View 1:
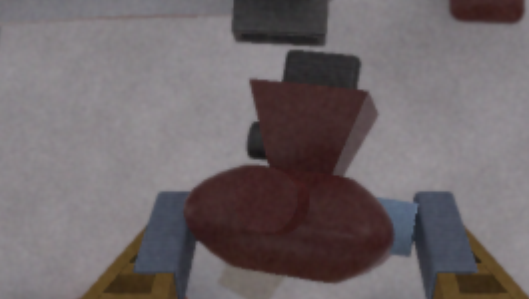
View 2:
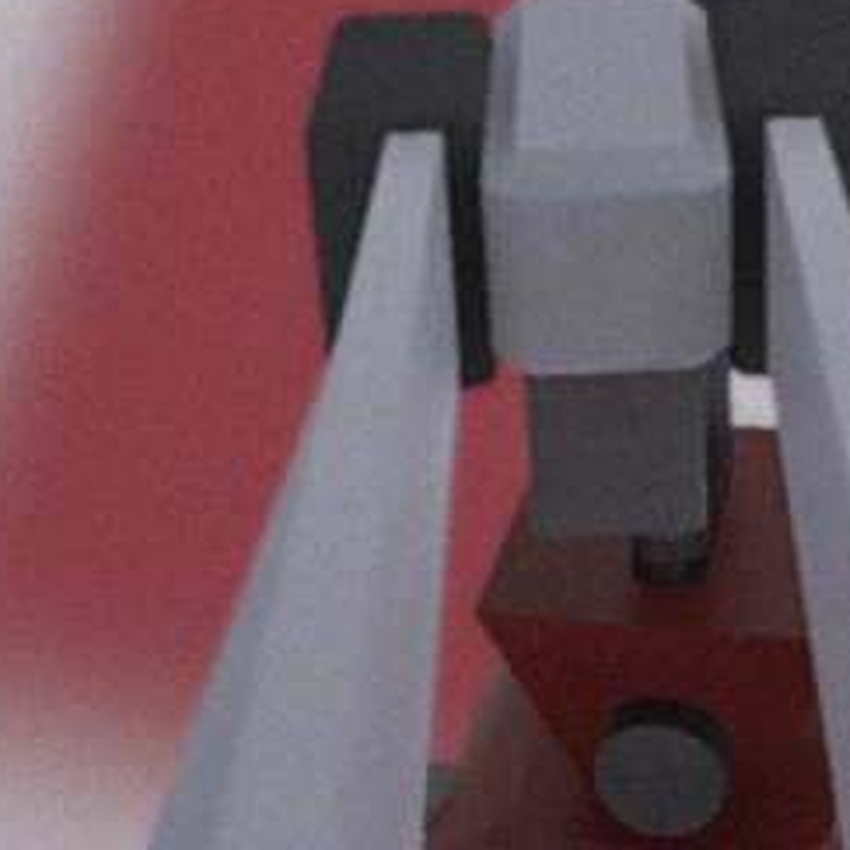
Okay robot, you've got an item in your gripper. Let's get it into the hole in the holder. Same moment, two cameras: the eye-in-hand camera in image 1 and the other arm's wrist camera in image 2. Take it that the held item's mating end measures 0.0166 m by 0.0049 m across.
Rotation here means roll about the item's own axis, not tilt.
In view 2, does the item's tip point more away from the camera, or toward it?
toward

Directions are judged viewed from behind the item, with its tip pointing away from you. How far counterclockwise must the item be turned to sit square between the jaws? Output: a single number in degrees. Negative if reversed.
-11.5
